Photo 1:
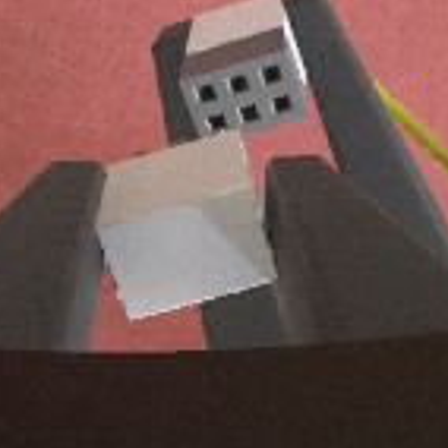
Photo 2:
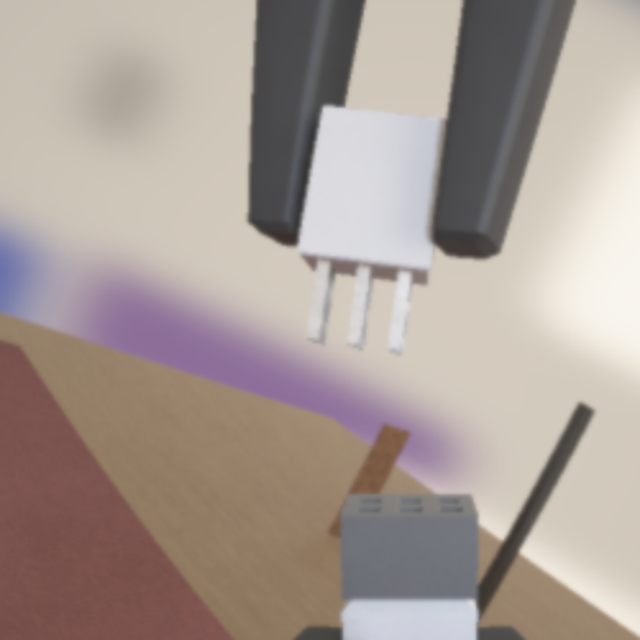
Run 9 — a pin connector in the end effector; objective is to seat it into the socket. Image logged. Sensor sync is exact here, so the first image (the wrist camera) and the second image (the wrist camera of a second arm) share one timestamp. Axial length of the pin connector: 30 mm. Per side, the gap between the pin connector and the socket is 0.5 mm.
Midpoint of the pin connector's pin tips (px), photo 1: (185, 162)
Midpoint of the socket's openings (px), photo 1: (243, 99)
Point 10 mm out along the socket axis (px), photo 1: (241, 128)
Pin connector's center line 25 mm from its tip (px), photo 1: (187, 237)
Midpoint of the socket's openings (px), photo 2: (409, 504)
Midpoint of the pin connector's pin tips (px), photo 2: (355, 346)
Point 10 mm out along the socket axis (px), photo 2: (409, 426)
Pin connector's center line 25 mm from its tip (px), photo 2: (384, 159)
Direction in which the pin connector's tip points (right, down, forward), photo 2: [-0.14, 0.99, -0.04]
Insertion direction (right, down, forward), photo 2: [0.00, 1.00, 0.08]
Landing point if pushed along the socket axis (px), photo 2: (356, 501)
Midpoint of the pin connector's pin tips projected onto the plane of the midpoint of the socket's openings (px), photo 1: (196, 101)
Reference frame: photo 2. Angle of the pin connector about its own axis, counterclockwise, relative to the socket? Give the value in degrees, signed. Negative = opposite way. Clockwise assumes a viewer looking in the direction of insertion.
-2
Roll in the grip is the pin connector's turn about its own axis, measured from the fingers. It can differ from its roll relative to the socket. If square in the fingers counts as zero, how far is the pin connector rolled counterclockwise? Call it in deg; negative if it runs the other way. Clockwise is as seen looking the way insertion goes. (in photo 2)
16
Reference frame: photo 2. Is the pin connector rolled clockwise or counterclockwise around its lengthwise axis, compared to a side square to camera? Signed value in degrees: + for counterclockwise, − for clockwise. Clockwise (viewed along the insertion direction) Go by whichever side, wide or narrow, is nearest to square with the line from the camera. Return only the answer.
-6
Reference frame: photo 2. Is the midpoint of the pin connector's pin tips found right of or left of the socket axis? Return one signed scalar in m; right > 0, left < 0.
-0.007
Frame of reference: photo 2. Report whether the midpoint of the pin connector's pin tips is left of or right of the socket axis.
Left
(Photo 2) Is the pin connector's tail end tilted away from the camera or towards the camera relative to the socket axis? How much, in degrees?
Away, 6°
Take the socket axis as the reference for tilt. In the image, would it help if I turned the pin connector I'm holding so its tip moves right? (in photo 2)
Yes
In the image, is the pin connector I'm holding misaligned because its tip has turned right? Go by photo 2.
No
